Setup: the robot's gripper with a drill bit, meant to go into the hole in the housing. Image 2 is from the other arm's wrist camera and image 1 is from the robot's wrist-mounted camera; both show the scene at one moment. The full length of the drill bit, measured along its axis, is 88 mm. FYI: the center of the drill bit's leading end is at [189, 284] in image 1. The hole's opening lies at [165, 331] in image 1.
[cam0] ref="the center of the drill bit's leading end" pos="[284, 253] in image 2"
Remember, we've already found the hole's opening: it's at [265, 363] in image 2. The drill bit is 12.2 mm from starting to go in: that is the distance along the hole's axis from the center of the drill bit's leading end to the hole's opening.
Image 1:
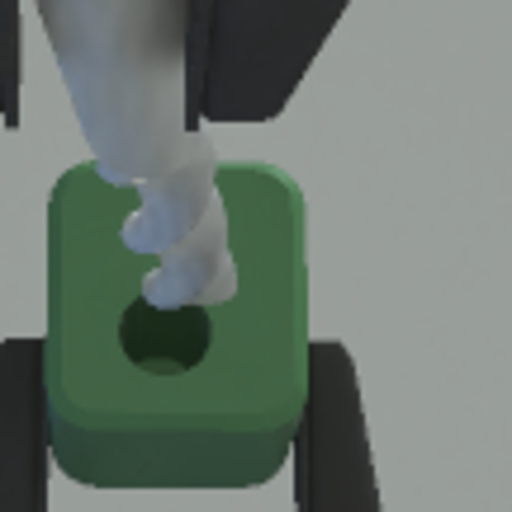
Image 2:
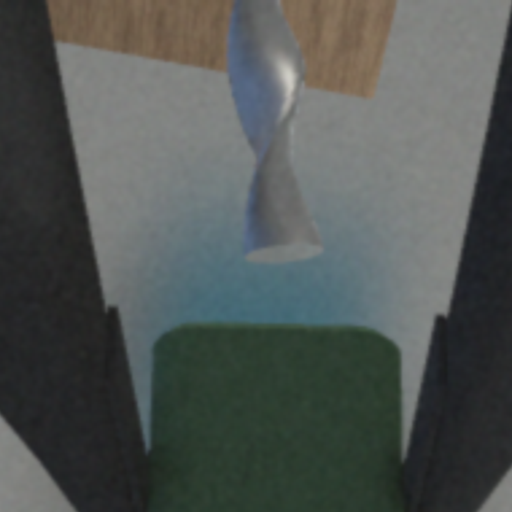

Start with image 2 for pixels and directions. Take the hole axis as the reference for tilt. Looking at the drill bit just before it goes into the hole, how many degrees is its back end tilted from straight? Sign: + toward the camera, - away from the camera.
+6°
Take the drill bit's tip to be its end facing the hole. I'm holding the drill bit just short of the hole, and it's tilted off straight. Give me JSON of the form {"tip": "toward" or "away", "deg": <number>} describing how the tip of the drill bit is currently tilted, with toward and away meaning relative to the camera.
{"tip": "away", "deg": 6}
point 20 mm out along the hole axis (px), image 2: [267, 180]
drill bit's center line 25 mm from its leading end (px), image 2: [262, 20]
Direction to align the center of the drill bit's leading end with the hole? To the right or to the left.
left
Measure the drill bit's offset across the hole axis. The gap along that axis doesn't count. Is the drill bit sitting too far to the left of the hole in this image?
No
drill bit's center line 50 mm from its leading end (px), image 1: [144, 114]
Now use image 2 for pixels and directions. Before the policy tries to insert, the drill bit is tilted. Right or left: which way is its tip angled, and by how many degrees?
Right, 5 degrees
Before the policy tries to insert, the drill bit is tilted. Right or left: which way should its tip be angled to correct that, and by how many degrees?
Left, 5 degrees
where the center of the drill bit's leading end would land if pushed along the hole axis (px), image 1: [184, 328]
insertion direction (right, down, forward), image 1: [-0.06, 0.27, 0.96]
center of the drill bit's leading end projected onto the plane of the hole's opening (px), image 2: [283, 366]
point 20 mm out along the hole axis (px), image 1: [172, 258]
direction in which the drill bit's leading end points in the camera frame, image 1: [0.03, 0.17, 0.98]
